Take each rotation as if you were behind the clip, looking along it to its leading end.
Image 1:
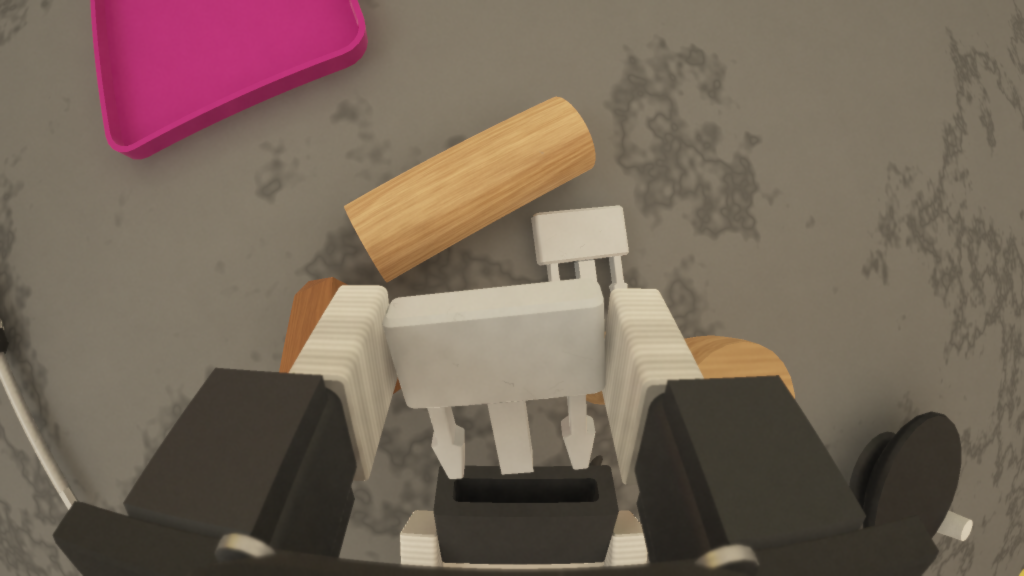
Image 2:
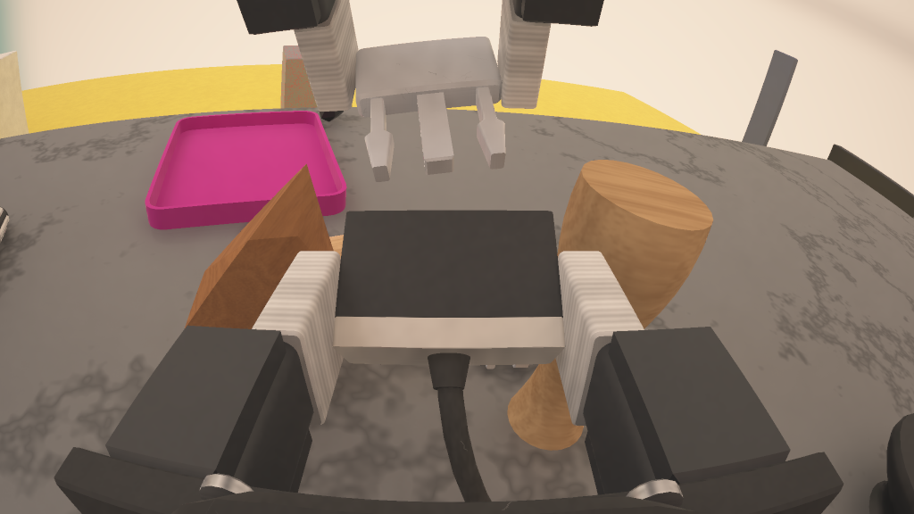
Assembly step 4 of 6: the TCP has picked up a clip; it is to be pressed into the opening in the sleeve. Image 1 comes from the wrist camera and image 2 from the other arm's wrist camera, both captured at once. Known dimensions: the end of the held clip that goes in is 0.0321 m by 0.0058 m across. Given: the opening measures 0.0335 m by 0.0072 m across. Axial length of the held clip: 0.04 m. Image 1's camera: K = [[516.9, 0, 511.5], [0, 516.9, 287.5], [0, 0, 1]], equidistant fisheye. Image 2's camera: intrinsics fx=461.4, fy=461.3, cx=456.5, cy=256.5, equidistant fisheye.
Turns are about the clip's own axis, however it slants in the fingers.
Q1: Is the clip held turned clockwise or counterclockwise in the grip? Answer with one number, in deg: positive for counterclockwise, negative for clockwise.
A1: 0
